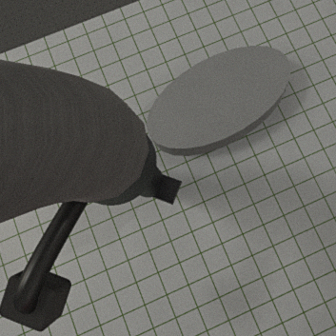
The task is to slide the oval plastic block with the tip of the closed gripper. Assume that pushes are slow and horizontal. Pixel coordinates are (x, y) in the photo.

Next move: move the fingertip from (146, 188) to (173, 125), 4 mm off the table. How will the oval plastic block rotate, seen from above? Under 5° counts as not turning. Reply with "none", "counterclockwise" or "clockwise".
clockwise
